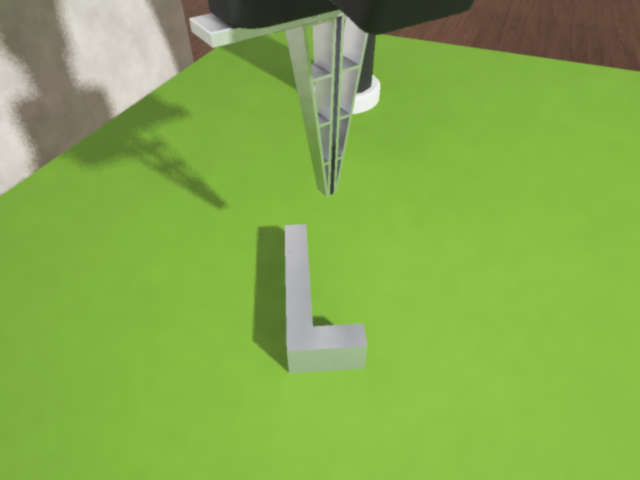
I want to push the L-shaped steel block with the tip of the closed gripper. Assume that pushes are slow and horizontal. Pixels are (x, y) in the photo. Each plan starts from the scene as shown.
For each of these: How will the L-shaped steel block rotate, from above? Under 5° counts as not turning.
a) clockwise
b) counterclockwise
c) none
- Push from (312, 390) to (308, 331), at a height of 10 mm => c
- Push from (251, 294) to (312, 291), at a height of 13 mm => a
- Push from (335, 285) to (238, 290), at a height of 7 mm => b
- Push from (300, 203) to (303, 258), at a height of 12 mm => c
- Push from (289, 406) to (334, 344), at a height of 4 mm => b
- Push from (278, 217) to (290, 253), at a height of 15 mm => c
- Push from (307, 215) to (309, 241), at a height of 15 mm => c
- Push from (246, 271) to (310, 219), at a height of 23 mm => a
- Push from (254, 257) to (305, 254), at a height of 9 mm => a
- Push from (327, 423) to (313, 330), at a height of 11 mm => c
